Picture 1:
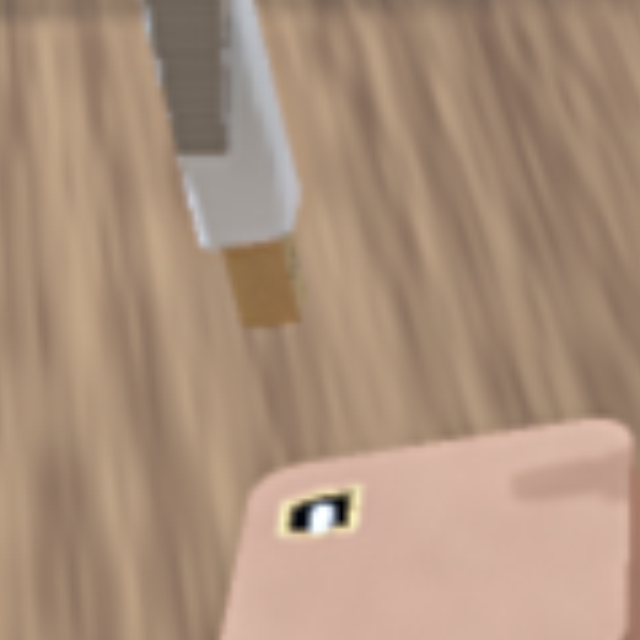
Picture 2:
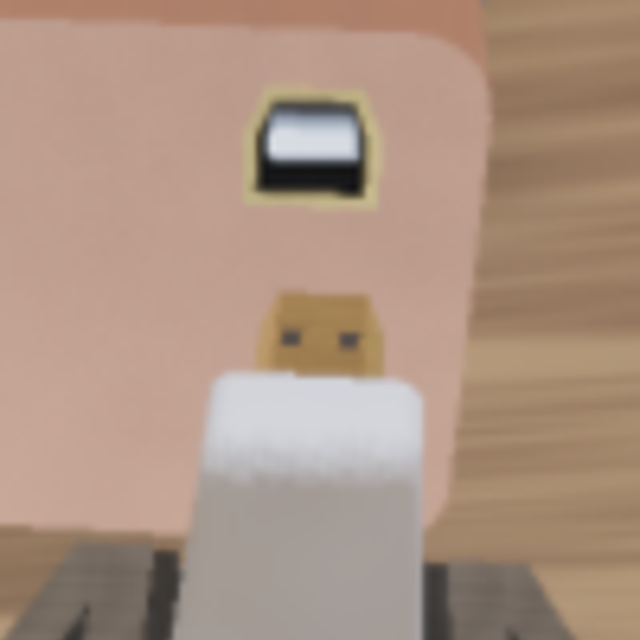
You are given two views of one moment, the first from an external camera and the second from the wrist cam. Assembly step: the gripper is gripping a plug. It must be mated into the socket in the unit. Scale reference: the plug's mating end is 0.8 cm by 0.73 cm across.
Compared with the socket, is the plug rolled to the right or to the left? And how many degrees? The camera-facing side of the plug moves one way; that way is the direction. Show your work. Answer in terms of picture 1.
Across its tip, its midline runs from x=244, y=317 to x=304, y=307
Matched to the socket, that would run from x=244, y=317 to x=304, y=307
So it's rolled about 0°
Answer: 0°

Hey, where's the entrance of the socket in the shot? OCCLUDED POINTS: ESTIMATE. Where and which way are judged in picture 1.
x=319, y=513

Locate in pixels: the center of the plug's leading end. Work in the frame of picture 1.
x=274, y=312

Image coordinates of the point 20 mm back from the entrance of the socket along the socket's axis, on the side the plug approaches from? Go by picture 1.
x=283, y=367

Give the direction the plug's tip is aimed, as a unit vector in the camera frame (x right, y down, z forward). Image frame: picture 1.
[0.21, 0.91, 0.37]

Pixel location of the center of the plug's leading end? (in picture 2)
x=321, y=340

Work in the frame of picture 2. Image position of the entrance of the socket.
x=311, y=148

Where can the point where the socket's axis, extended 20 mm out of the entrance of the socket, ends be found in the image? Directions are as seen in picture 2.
x=302, y=284

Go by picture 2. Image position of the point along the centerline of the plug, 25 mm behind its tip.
x=302, y=590

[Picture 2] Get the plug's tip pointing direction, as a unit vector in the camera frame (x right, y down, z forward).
[0.10, -0.64, 0.77]

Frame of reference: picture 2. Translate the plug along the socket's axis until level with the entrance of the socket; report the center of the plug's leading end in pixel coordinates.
x=331, y=152

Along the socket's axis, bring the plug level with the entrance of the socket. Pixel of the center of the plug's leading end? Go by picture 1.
x=322, y=507
